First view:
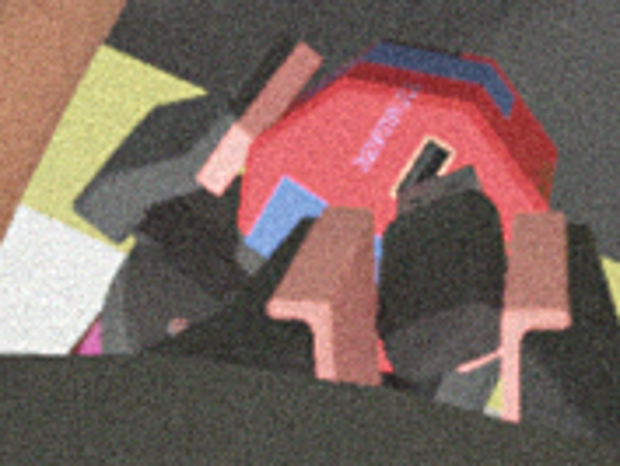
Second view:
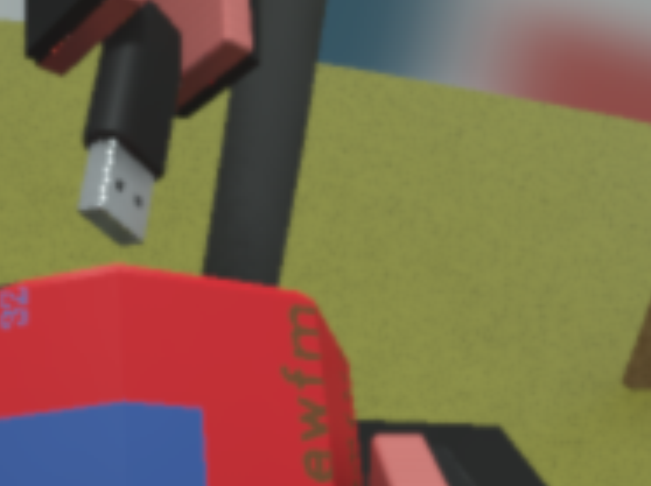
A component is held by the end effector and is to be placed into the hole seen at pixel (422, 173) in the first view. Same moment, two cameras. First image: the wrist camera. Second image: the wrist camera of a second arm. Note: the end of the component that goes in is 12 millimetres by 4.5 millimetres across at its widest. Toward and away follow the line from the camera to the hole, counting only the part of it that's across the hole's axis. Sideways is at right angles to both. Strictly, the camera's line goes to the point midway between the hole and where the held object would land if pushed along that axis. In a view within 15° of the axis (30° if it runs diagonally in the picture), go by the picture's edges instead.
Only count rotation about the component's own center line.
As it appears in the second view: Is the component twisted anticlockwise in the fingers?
no
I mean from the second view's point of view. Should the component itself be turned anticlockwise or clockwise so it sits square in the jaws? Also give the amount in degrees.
22.7° anticlockwise
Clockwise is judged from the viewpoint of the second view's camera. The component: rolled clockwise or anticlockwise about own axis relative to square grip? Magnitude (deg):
22.7° clockwise
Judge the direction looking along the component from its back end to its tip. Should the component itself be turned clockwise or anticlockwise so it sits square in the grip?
clockwise
